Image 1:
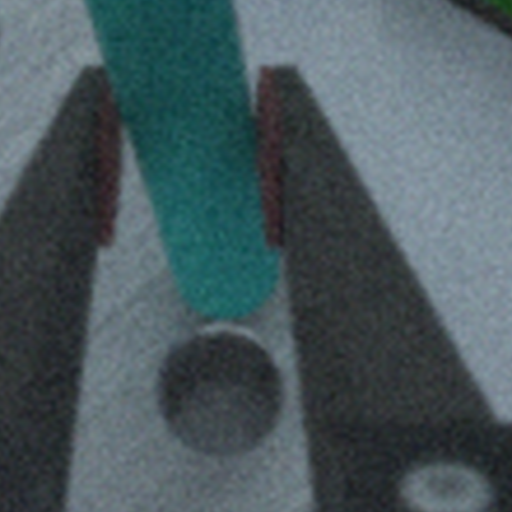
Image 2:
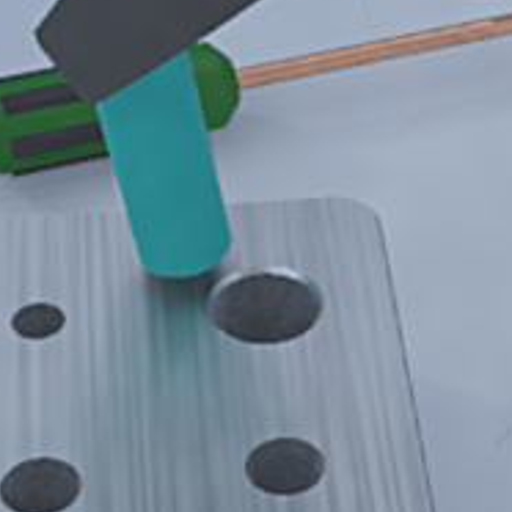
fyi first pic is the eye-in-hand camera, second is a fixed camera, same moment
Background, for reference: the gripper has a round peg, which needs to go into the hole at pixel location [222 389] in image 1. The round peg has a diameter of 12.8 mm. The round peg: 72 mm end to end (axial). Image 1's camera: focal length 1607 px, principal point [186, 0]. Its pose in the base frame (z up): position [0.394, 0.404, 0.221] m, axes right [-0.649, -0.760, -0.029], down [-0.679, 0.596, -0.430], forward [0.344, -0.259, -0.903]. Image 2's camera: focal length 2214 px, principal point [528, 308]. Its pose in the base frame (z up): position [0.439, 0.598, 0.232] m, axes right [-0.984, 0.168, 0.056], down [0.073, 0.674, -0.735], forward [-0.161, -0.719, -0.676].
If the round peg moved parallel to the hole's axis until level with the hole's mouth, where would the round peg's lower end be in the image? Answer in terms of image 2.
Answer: [186, 263]
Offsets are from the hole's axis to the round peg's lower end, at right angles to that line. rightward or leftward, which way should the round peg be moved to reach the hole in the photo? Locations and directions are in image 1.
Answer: leftward
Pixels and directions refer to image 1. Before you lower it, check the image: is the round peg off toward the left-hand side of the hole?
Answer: No
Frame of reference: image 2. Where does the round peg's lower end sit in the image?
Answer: [185, 244]
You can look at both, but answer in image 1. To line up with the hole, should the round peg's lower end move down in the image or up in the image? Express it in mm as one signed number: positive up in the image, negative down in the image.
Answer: -14
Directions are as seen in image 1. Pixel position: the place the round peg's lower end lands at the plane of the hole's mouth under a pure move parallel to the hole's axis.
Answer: [227, 275]
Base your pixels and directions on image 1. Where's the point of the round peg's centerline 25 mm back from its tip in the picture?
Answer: [204, 177]
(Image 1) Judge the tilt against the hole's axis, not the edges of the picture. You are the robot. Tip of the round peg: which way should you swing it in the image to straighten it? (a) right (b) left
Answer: b
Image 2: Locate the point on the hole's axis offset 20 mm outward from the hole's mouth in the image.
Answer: [261, 189]
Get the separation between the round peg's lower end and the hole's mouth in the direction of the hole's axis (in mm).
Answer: 3
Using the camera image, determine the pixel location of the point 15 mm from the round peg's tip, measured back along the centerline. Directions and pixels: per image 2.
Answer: [162, 159]
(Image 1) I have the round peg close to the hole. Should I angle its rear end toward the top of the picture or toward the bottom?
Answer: Bottom
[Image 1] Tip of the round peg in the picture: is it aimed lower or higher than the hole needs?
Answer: lower
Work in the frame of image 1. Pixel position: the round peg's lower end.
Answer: [226, 268]
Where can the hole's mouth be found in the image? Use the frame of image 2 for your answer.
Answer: [265, 304]
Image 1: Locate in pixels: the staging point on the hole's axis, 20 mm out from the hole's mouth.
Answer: [220, 349]
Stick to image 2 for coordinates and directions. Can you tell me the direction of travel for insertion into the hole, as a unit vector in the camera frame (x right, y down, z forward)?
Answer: [-0.06, 0.74, 0.68]
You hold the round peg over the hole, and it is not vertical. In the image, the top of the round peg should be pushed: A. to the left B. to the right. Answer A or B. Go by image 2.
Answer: B
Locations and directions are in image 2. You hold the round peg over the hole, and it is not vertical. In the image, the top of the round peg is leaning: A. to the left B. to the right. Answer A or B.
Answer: A
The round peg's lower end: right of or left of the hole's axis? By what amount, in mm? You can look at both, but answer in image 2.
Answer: 10 mm left
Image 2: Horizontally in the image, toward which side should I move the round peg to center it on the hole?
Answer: The right.
